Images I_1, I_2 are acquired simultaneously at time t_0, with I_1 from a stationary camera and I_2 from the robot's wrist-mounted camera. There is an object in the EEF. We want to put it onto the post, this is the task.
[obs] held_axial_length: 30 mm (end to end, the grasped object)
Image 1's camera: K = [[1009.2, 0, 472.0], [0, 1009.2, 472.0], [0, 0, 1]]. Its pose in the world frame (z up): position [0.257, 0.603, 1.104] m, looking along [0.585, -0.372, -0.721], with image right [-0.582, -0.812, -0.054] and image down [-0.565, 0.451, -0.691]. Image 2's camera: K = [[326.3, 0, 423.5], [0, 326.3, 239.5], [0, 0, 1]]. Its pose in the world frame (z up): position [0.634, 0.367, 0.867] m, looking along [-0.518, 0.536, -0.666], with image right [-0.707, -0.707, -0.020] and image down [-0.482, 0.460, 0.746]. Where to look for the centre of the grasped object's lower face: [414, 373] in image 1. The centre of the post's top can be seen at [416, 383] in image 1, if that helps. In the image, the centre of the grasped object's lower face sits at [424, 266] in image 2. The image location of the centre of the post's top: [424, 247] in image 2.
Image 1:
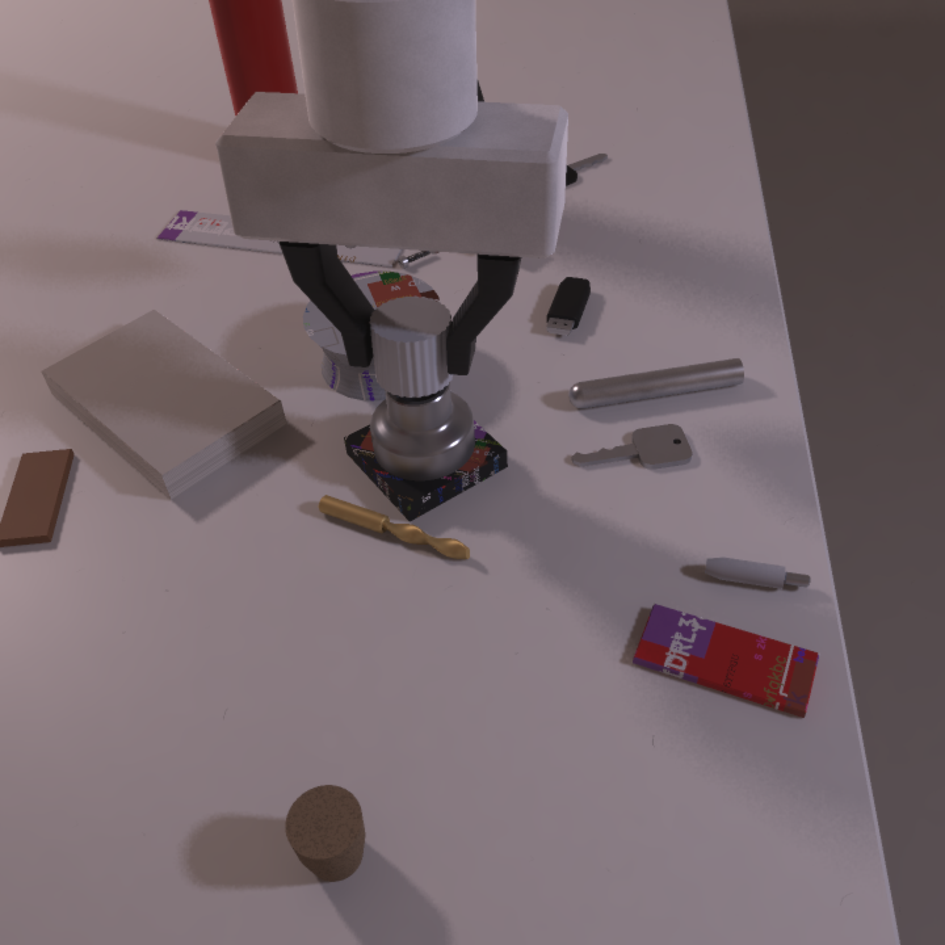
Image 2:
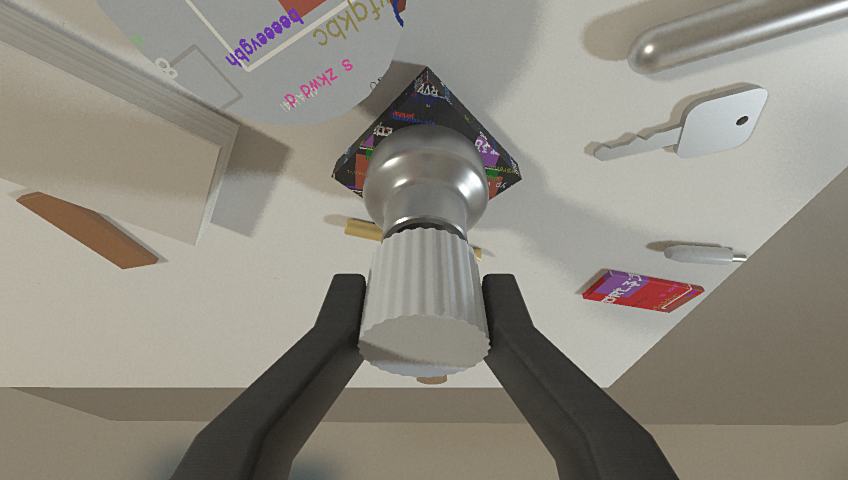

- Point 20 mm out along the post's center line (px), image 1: [412, 350]
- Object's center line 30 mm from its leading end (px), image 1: [410, 319]
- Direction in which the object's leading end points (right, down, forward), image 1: [0.02, 0.73, 0.68]
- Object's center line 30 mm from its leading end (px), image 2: [424, 349]
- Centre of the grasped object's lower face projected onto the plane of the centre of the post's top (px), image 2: [424, 249]
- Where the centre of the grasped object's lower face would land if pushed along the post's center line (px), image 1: [416, 385]

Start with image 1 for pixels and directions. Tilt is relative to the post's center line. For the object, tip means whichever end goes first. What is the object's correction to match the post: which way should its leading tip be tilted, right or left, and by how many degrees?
Right, 2 degrees

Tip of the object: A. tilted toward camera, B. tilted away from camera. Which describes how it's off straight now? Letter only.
A

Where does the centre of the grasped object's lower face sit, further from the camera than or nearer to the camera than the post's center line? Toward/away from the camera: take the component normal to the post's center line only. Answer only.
Nearer

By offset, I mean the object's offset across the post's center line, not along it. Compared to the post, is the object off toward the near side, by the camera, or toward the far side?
Toward the near side, 1.3 mm.
